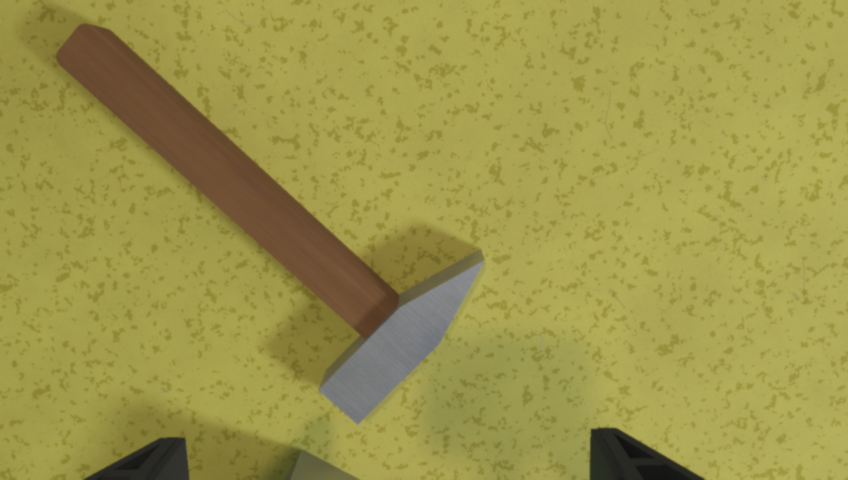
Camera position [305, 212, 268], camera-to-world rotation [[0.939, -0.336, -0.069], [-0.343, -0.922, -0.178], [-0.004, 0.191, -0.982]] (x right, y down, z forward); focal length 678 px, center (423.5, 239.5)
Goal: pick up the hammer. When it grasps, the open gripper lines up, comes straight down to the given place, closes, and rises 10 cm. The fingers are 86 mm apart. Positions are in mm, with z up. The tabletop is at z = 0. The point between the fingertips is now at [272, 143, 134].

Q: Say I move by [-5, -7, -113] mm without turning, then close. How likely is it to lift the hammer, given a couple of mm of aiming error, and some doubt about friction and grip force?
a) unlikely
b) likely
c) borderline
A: c

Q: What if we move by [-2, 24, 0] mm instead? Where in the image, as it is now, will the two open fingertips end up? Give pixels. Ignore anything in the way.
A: [135, 378] and [546, 368]

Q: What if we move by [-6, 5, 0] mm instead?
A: [152, 461] and [552, 452]

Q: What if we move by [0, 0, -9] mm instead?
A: [202, 452] and [580, 444]
